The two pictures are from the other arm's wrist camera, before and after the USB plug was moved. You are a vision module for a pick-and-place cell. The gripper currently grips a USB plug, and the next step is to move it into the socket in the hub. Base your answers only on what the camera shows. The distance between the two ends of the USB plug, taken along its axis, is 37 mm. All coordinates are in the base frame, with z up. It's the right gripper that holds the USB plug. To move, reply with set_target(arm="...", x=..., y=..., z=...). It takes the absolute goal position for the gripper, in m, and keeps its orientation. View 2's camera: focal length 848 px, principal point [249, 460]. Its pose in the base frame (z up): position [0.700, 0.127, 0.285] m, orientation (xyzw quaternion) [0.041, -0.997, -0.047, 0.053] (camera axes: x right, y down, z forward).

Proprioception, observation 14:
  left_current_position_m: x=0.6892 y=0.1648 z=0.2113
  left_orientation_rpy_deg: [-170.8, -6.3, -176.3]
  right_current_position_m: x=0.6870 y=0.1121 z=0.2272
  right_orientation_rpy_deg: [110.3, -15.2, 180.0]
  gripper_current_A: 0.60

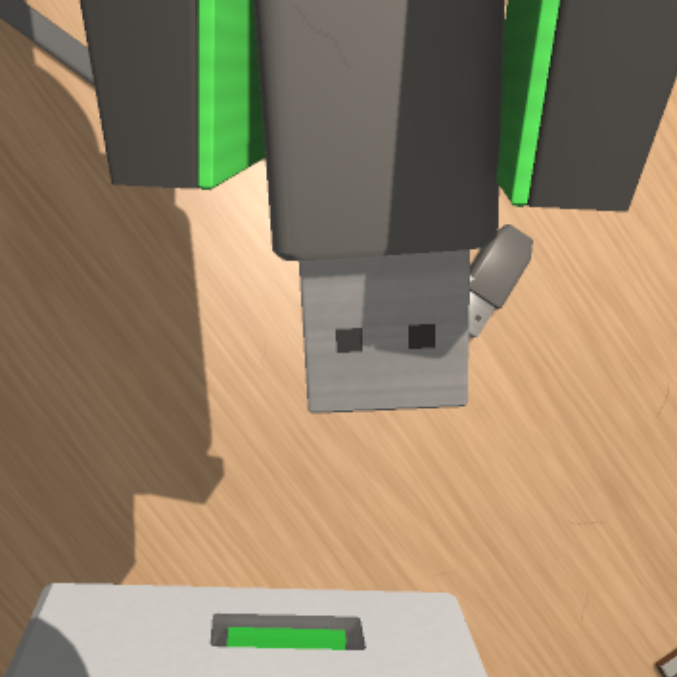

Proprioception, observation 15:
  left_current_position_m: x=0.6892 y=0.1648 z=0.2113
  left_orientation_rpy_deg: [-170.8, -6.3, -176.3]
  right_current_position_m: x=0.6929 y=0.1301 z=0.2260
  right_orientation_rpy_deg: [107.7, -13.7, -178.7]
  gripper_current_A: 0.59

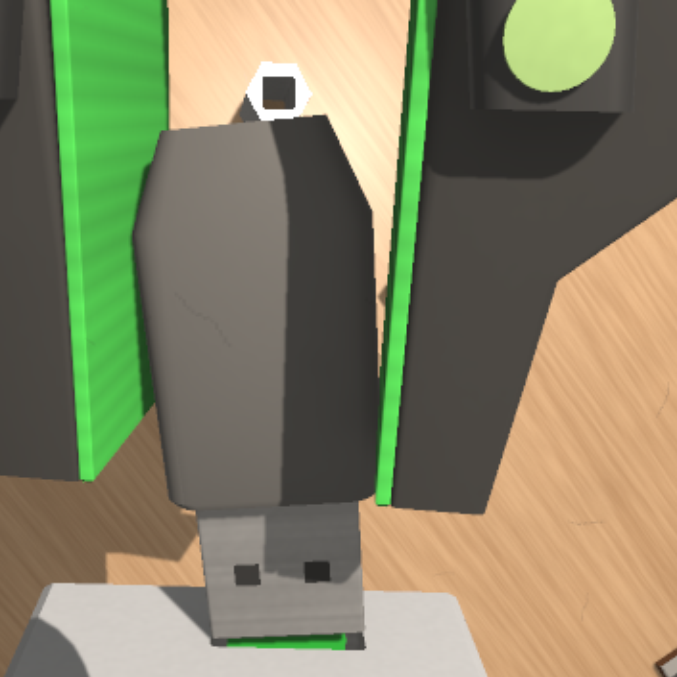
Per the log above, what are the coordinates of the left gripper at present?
x=0.6892 y=0.1648 z=0.2113
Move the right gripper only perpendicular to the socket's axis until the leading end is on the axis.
set_target(arm="right", x=0.6930, y=0.1301, z=0.2260)
